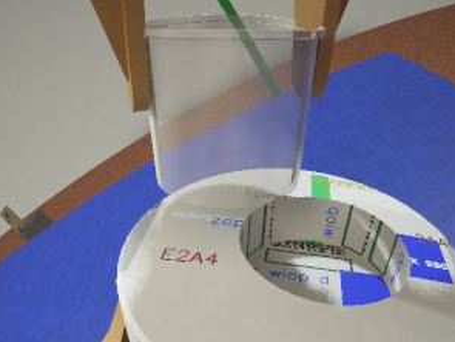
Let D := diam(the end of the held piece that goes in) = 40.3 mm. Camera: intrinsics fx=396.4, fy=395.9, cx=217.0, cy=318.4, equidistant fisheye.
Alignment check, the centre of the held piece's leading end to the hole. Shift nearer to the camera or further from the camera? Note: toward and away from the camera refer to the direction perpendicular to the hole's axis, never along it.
Nearer
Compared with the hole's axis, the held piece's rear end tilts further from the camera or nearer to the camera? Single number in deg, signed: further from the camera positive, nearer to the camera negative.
0
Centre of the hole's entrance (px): x=327, y=242
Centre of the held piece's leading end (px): x=227, y=171
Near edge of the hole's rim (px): x=330, y=304
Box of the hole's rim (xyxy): [239, 197, 410, 305]
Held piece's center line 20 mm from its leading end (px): x=228, y=106
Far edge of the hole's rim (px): x=323, y=198
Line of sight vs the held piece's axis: 63°
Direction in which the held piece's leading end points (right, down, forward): [0.01, 0.67, 0.74]
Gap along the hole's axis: 11.5 mm
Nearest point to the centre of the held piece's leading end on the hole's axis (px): x=334, y=206
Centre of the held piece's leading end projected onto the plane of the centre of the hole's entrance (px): x=227, y=205
